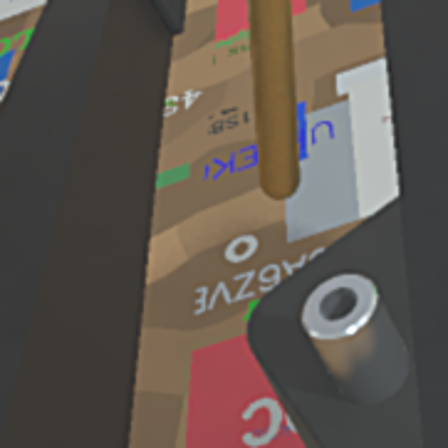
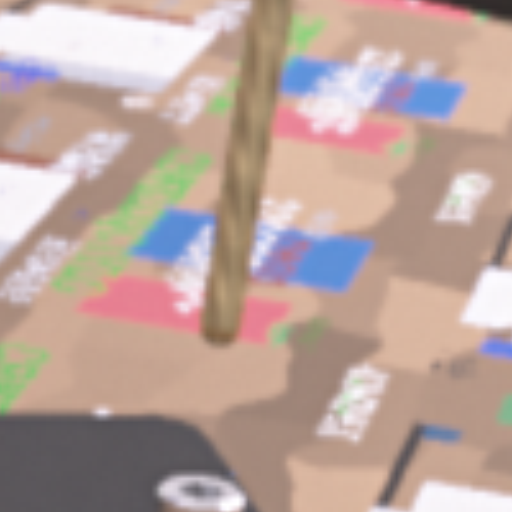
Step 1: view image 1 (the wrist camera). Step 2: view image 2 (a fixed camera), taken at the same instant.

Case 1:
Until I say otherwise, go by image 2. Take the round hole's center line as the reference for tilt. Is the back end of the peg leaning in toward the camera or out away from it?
away

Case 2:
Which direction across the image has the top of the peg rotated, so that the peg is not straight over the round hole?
Right

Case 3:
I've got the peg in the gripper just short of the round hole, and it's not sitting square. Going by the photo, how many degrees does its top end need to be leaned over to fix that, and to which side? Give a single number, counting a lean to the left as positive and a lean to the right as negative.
3°
